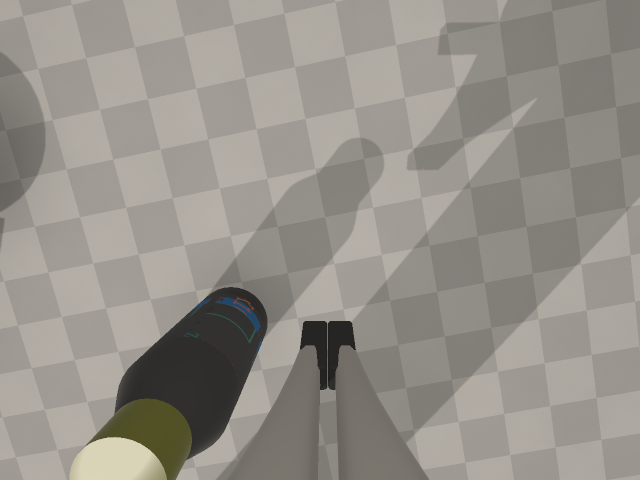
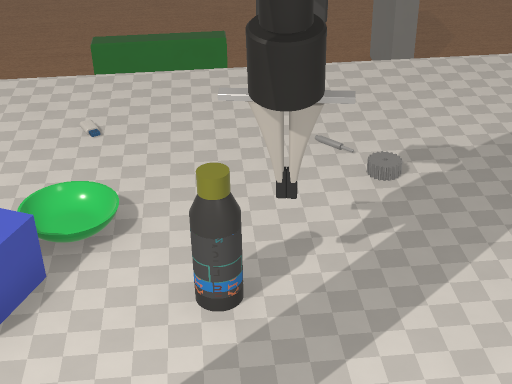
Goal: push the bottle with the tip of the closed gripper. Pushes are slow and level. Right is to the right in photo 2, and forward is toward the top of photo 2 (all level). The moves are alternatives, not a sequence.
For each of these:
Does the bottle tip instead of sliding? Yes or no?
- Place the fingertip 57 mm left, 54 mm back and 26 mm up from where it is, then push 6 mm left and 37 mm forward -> Yes
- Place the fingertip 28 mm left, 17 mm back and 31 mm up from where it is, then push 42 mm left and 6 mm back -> Yes
